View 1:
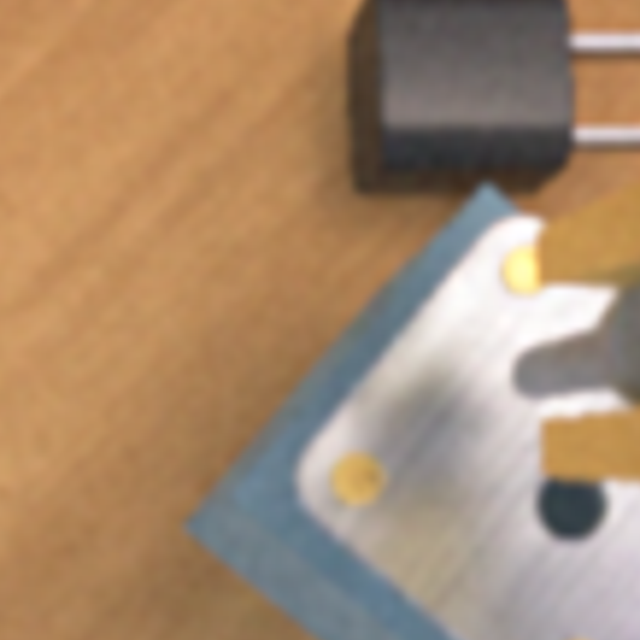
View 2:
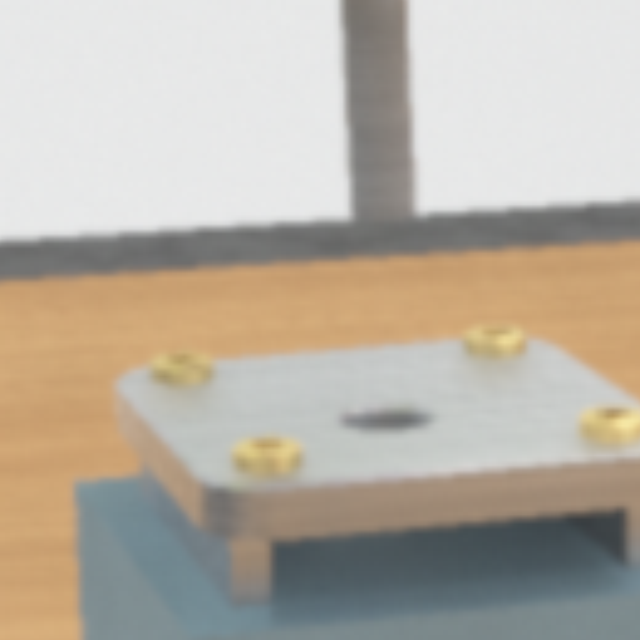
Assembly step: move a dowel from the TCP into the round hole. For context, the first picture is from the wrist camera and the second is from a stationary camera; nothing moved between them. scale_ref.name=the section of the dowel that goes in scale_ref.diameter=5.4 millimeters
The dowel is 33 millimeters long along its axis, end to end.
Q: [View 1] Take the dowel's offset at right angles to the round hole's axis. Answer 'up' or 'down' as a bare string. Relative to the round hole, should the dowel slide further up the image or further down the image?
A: down

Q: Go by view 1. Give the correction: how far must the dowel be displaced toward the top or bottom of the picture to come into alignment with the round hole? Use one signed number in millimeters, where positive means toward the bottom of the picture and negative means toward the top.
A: +12.8 mm

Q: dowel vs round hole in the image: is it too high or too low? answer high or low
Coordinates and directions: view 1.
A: high

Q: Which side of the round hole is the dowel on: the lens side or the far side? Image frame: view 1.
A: the lens side

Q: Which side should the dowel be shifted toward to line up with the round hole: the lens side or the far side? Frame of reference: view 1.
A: the far side

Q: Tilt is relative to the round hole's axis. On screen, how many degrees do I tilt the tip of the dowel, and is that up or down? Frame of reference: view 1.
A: 4°, down
